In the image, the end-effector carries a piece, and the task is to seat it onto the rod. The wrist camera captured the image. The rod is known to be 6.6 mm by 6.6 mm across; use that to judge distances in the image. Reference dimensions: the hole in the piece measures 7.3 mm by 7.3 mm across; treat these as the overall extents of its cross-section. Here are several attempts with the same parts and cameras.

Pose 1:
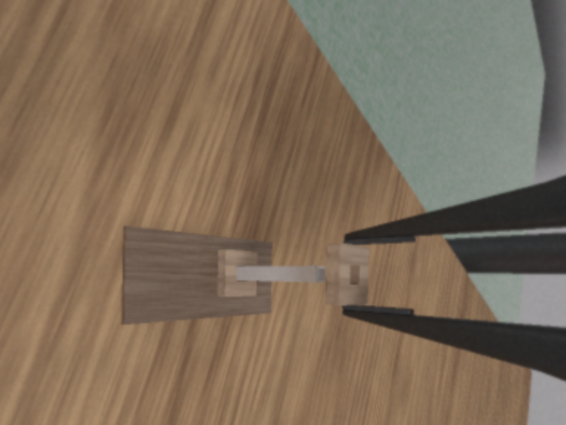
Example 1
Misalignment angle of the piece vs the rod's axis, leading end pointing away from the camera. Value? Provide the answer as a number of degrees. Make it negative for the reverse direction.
0

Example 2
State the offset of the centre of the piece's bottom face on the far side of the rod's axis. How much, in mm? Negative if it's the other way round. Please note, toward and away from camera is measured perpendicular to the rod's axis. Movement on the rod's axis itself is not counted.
0.0

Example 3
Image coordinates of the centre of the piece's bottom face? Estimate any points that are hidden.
[341, 274]

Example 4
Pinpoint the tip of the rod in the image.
[322, 274]

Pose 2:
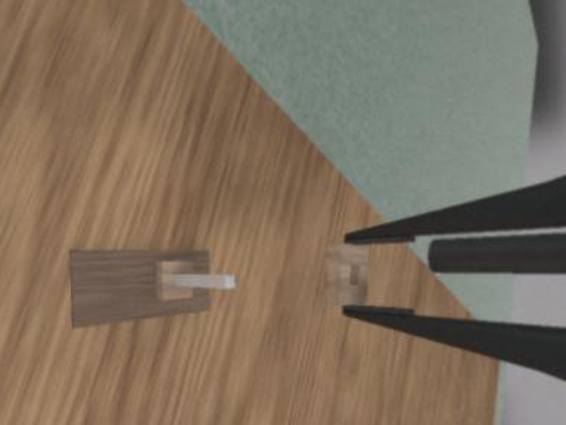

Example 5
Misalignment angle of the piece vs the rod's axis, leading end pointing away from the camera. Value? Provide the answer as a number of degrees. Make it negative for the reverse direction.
-2

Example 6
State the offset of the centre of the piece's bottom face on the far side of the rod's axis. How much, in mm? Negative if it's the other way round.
-0.4

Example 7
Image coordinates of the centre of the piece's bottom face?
[341, 274]

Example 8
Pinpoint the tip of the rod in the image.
[231, 281]

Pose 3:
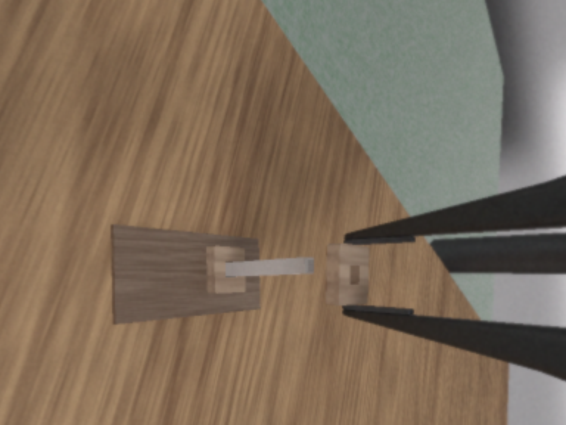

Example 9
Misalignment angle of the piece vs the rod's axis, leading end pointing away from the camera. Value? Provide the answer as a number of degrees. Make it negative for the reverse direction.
3

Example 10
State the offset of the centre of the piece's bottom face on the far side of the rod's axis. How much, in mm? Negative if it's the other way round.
1.2

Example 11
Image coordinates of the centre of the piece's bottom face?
[341, 274]

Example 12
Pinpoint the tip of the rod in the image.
[311, 265]

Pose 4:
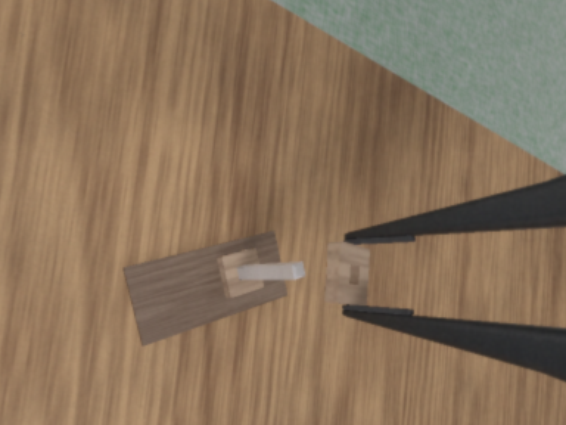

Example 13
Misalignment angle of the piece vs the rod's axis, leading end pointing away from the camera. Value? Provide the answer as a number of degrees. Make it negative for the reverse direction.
-14

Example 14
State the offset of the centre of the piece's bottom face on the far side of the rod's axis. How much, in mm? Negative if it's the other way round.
1.5

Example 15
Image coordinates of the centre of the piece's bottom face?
[341, 274]

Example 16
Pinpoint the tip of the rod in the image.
[300, 270]

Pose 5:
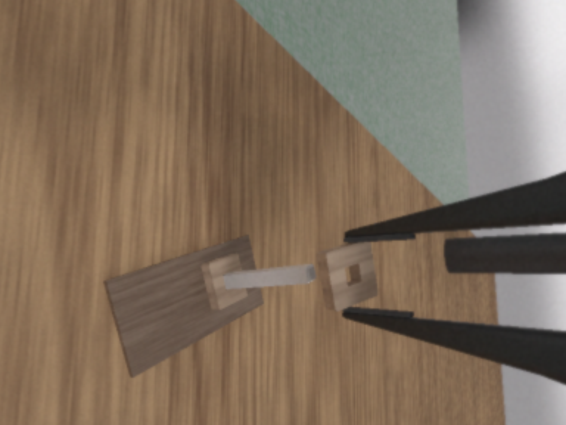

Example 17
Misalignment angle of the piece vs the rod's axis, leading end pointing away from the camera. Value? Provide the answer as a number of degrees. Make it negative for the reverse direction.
21

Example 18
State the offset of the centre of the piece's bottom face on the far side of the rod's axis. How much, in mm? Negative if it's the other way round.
3.5

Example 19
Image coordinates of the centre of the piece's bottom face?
[342, 274]

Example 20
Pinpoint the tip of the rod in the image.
[312, 273]

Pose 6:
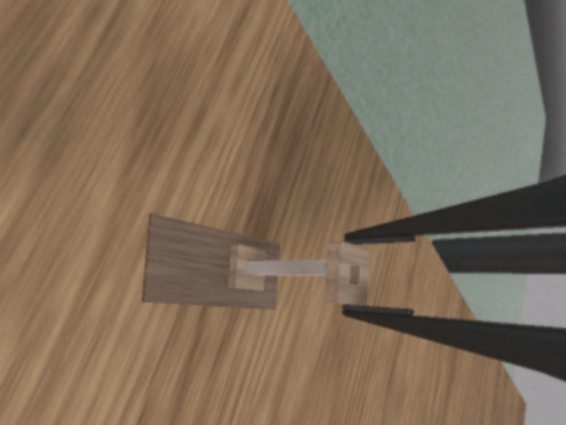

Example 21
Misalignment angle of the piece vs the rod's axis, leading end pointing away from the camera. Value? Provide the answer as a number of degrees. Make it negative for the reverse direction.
0

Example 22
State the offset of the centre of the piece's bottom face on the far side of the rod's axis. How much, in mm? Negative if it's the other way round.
-15.4

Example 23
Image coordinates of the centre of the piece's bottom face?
[341, 274]

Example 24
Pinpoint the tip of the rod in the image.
[326, 268]

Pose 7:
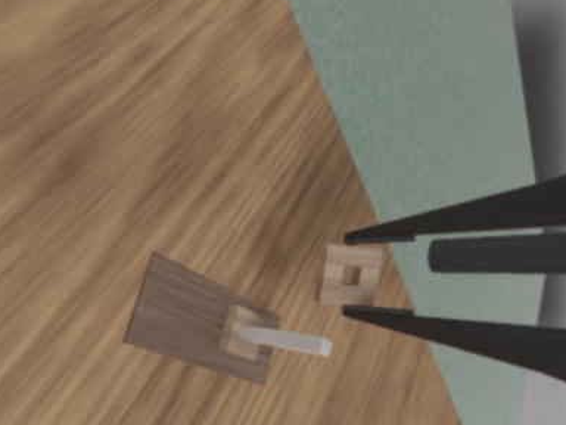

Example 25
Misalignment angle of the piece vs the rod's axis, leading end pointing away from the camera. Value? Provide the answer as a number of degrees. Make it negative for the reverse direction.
30

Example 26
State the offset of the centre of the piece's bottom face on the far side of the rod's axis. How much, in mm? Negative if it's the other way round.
-5.1

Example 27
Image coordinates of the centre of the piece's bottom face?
[343, 273]

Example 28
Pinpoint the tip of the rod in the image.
[328, 347]

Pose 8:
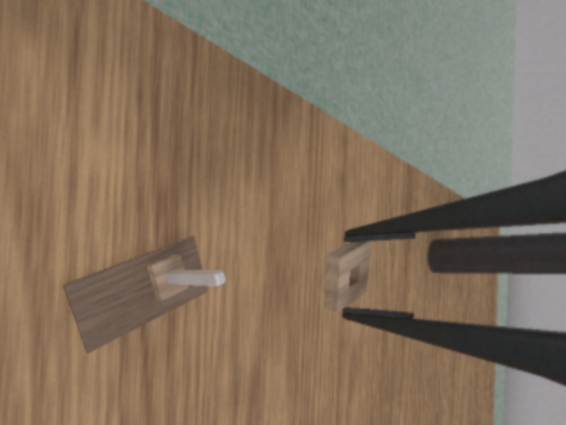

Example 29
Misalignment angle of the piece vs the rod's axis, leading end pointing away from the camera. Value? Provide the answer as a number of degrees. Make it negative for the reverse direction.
-2

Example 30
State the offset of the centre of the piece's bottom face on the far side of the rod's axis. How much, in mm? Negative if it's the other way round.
-2.2

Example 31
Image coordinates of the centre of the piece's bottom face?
[341, 272]

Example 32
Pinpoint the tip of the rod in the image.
[221, 278]
